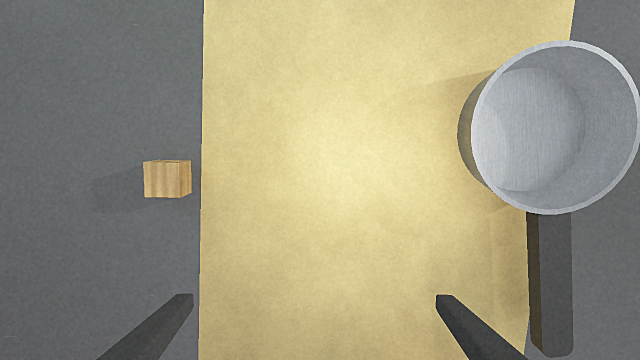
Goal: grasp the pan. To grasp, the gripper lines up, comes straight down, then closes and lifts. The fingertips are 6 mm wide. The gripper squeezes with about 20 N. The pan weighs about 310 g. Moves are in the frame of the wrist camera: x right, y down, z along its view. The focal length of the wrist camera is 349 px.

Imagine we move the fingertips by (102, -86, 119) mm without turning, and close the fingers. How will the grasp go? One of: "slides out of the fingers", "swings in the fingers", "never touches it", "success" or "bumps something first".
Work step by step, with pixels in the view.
Open fingertips: (409, 111) and (528, 112)
Their height above the table: 24 mm
Way in: clear.
The fingers overlap it by 14 mm from their tips.
Width at the pads: 6 mm
Once gripped, the pads press on it about 15° from head-on.
Weight: about 310 g
Center of mass: (534, 144), 57 mm horizontally from the middle of where it's gripped
That's more twist than the pads can resist.
Answer: swings in the fingers

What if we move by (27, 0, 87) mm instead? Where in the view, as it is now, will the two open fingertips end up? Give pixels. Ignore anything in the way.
(294, 248) and (432, 249)

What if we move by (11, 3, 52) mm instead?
(254, 270) and (421, 271)
